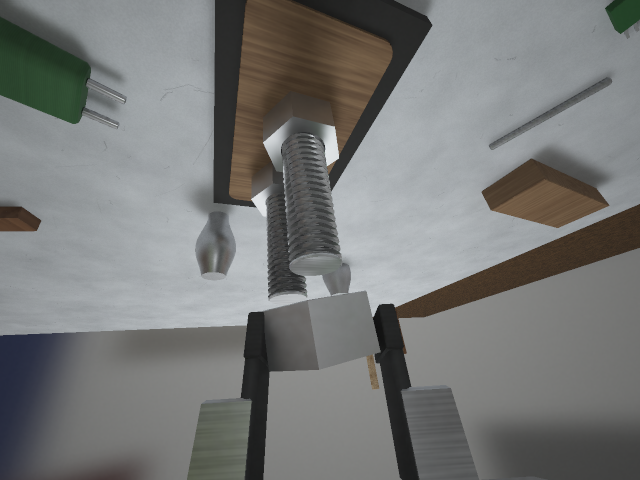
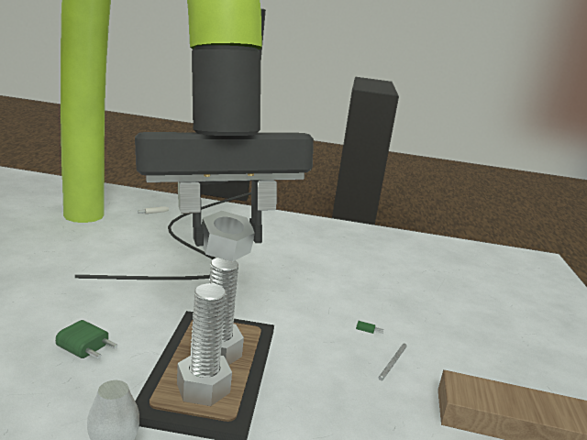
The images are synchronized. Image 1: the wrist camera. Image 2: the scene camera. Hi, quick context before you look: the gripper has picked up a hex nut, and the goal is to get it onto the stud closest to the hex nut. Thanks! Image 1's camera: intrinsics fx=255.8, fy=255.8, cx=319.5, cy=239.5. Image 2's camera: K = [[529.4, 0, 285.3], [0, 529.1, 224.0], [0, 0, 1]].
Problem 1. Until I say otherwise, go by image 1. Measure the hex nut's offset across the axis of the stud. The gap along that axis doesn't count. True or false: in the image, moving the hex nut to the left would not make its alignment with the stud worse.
False
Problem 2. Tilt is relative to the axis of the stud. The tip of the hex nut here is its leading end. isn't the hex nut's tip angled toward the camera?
yes
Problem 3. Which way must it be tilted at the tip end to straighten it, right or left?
right
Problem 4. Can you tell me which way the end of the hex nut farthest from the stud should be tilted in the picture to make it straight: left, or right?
Left
